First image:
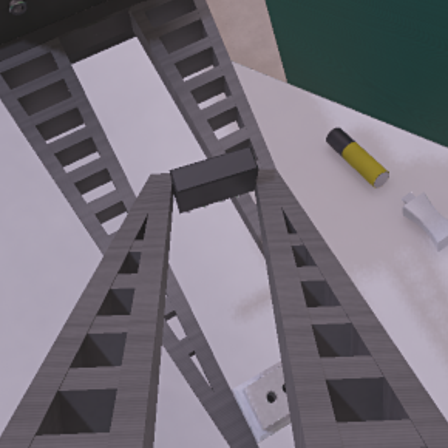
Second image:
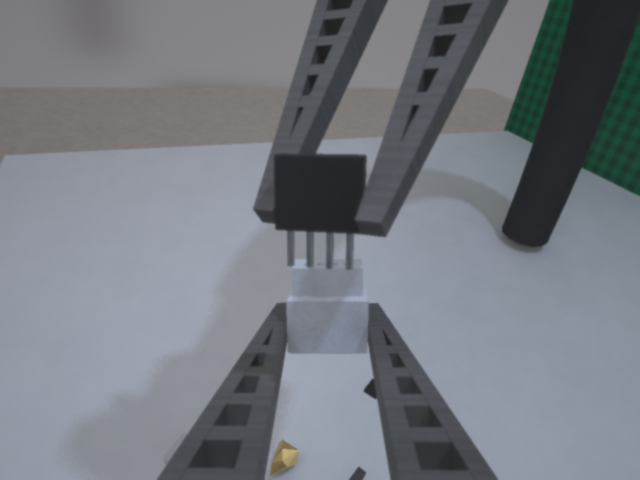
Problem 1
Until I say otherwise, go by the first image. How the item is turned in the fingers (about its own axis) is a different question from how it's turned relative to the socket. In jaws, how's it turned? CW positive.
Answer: -15°
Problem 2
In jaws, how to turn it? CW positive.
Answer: +15°
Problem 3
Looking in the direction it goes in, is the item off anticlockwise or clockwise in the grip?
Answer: anticlockwise
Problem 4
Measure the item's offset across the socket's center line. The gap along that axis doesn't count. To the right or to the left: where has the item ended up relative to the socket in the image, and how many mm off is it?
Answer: To the left, 15.5 mm
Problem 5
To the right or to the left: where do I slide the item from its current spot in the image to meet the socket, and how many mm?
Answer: To the right, 15.5 mm
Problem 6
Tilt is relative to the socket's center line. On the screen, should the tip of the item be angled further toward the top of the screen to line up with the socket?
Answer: No
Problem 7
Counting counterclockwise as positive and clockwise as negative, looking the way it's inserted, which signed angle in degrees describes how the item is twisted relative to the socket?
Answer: -10°
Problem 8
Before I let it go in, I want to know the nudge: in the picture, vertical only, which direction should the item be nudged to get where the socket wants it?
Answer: Down
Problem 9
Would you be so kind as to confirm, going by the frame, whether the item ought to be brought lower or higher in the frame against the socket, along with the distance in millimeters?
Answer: Lower, 32.1 mm
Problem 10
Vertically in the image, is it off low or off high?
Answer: High
